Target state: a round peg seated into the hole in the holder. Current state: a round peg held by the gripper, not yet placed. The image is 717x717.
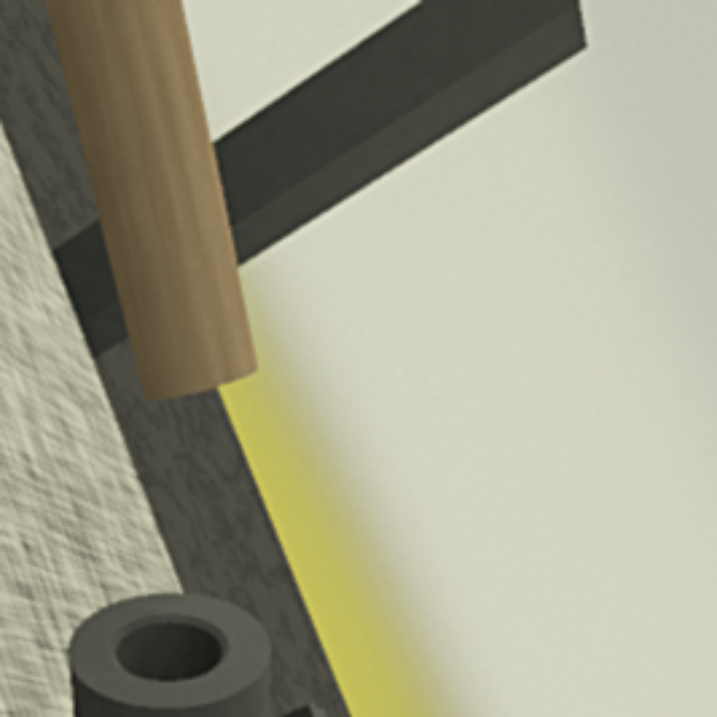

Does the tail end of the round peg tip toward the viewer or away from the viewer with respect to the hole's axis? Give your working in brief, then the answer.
If it were straight, the round peg would be seen about 68° from end-on
It's seen about 83° from end-on
Its tail end leans 83 - 68 = 15° away from the viewer, so its tip points toward the viewer
Answer: Away
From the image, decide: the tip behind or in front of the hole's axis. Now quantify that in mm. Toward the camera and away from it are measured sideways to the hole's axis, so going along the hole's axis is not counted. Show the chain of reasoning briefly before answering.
Tip at x=201, y=383, hole at x=169, y=646
Gap along the axis ≈ 22.0 mm
Pushed straight in, it lands at x=201, y=631
Its miss has a component of 15.3 px away from the viewer
Scale that way ≈ 6.53 px/mm
Offset = 15.3 / 6.53 = 2.3 mm
Answer: 2.3 mm behind
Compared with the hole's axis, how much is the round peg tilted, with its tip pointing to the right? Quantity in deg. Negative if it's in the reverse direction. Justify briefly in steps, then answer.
Tip at x=201, y=383
20 mm back along its center line: x=132, y=80
If it were straight, that would be at x=201, y=75
The difference has a component of 70.0 px to the left
At about 15.27 px/mm, that's 70.0 / 15.27 = 4.6 mm
Its tail end leans asin(4.6 / 20) = 13° that way, so its tip points to the right
Answer: 13
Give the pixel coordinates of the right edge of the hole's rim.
x=222, y=646
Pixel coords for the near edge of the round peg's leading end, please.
x=198, y=392
